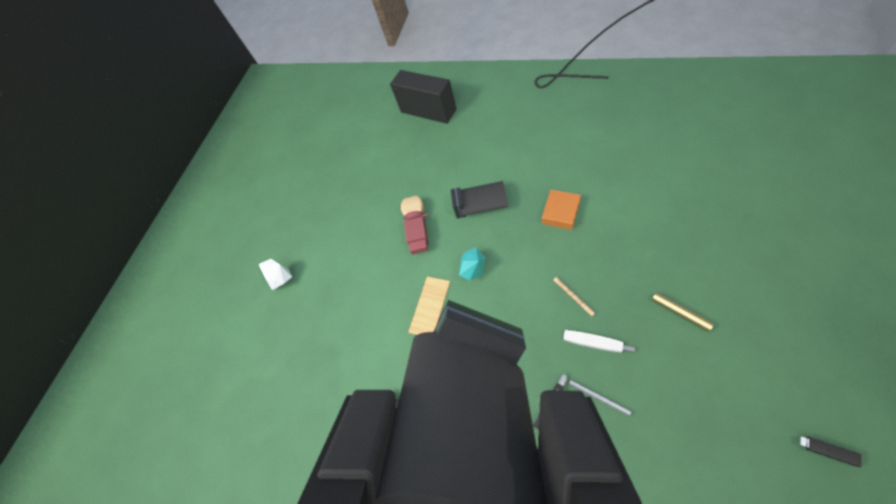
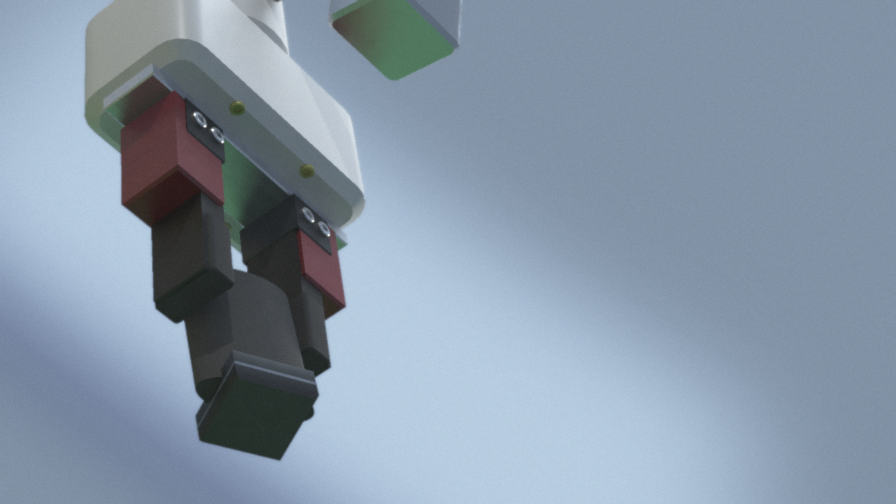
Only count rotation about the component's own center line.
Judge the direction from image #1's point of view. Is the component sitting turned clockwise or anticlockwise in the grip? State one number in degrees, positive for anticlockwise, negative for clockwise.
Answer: -24
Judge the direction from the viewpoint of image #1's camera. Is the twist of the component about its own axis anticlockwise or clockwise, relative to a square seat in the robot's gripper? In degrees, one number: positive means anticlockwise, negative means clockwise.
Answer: -24
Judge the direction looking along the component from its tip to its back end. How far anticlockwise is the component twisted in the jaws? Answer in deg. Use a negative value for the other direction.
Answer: 24
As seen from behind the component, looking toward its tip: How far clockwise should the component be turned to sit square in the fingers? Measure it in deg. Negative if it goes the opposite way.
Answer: -24
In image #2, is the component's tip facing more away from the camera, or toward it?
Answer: toward
